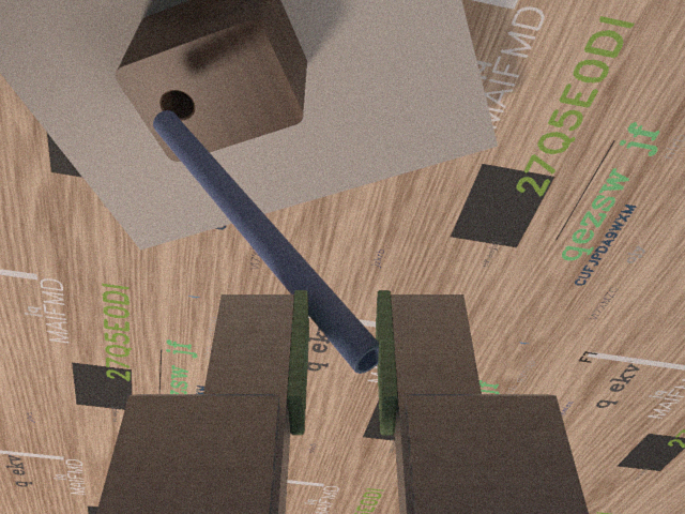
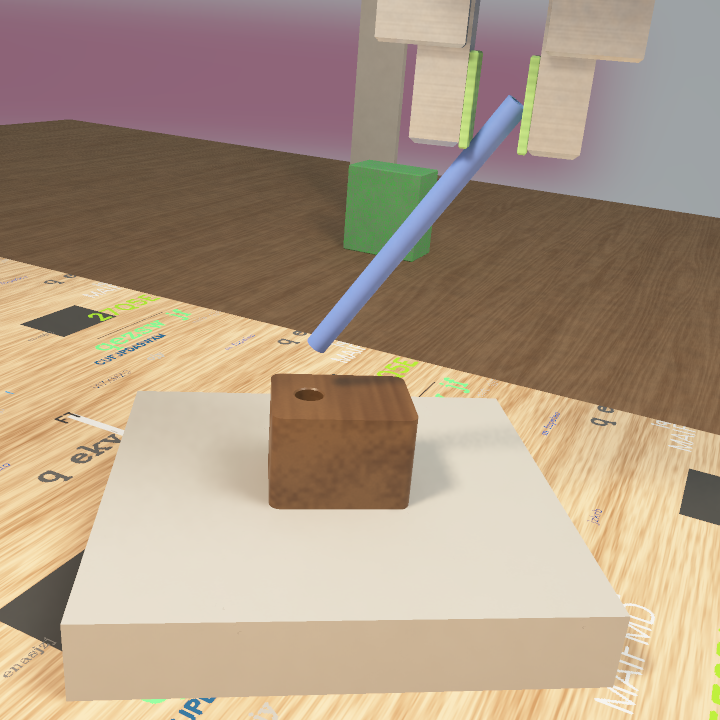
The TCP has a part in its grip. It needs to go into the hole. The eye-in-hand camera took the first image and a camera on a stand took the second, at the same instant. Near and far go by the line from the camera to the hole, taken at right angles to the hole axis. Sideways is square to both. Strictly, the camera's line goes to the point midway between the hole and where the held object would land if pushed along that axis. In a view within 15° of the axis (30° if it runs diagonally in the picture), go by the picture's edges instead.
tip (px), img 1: [165, 122]
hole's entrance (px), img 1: [177, 105]
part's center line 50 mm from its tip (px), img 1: [255, 226]
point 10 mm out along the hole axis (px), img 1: [171, 124]
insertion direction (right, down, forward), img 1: [0.00, -0.69, 0.72]
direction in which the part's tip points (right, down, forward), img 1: [-0.55, -0.58, 0.60]
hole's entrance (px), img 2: [309, 394]
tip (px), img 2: [316, 345]
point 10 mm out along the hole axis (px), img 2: [311, 365]
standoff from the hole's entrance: 1.5 cm
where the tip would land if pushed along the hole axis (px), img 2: [313, 389]
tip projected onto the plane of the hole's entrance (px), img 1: [175, 92]
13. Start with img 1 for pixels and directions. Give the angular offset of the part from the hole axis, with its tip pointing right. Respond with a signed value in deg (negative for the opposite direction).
-30.0
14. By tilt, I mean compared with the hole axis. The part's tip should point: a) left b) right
b
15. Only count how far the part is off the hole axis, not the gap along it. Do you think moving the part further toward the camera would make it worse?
Yes
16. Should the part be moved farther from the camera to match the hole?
Yes
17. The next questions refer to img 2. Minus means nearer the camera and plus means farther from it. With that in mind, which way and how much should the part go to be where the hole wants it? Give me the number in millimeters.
-4 mm
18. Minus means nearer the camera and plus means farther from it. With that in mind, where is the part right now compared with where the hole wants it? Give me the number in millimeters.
+4 mm
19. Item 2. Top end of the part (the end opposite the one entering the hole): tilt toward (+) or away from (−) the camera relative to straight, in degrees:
10.1°
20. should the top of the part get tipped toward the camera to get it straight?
no
